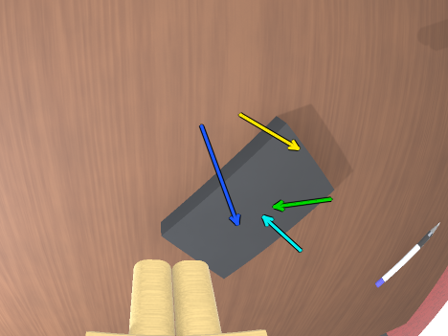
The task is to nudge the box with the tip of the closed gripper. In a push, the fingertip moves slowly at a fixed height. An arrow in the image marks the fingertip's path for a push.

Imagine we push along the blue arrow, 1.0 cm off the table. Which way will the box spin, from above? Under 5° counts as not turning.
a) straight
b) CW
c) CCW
c
